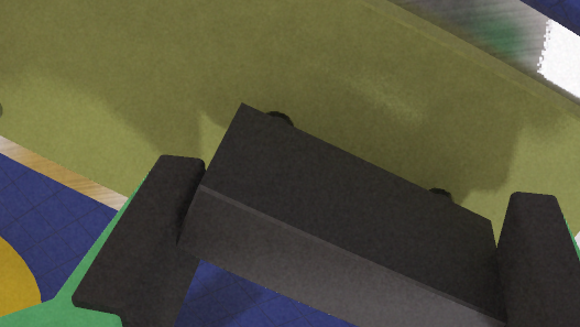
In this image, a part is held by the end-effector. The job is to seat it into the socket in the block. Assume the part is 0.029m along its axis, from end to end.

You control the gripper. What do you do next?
It's lined up and straight, so slide it straight in.
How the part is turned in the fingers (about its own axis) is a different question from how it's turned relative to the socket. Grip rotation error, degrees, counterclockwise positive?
-22.0°
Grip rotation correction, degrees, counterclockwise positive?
+22.0°
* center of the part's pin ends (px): [358, 168]
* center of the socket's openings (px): [357, 167]
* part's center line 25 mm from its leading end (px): [347, 266]
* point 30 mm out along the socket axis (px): [345, 291]
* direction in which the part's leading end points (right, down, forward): [0.12, -0.50, 0.86]
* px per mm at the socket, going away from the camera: 5.3
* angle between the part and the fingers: 0.0°
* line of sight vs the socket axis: 30.6°
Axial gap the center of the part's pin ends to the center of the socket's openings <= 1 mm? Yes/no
yes
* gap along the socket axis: 0.5 mm
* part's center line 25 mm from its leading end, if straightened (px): [348, 267]
